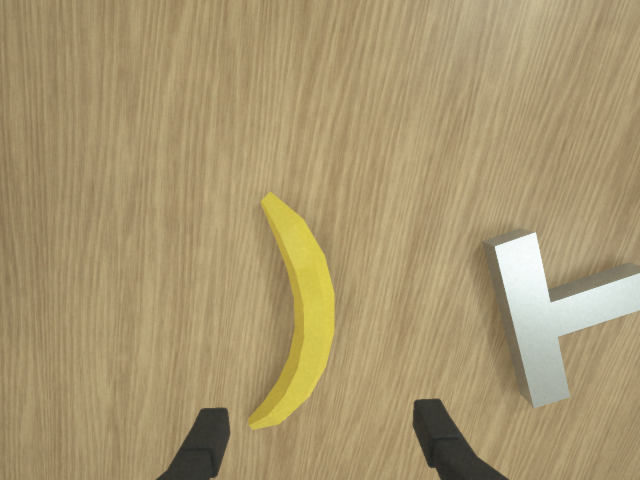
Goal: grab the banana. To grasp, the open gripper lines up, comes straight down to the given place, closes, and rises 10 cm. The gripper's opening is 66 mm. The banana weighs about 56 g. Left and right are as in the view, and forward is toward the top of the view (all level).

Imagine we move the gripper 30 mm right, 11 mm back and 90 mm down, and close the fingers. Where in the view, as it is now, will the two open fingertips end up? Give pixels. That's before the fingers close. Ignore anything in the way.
(312, 325) and (413, 321)

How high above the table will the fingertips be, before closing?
10 mm

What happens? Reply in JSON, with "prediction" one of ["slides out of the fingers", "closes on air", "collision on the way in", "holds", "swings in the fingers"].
{"prediction": "collision on the way in"}
